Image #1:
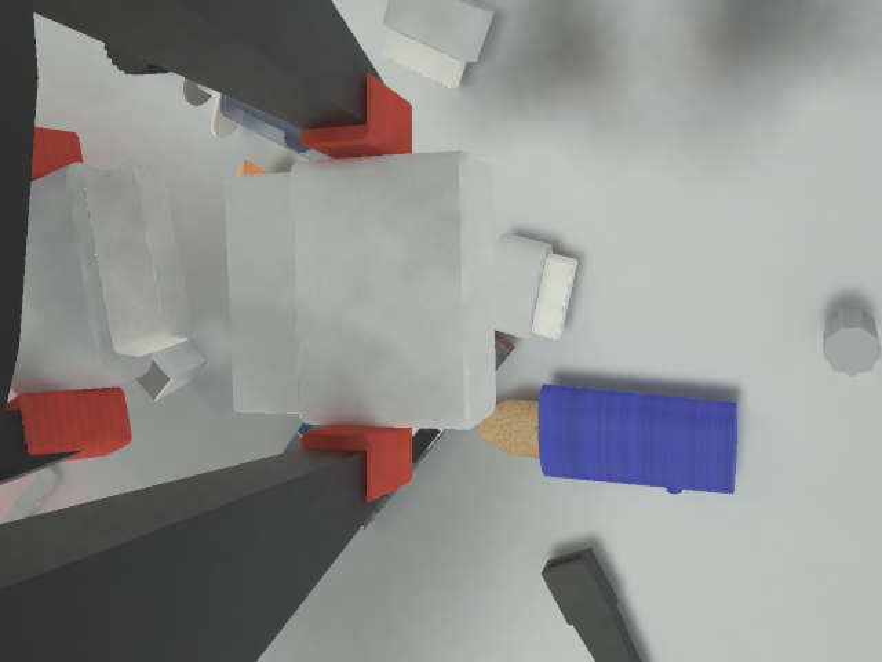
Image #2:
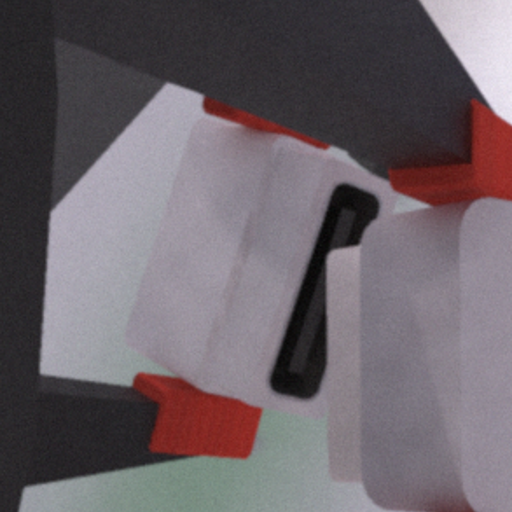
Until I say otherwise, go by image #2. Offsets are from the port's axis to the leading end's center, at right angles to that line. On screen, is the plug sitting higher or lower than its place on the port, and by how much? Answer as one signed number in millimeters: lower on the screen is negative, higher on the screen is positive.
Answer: -8 mm
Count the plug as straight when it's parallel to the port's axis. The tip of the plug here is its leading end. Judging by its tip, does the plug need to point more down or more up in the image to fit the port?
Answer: up
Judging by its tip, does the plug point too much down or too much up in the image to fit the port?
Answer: down
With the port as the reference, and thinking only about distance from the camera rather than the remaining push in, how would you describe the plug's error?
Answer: Closer to the camera than the target
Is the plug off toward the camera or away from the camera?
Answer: toward the camera
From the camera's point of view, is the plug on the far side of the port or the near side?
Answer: The near side
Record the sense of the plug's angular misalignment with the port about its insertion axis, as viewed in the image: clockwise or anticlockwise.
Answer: anticlockwise
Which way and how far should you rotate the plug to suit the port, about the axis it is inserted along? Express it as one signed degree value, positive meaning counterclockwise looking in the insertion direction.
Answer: -10.8°
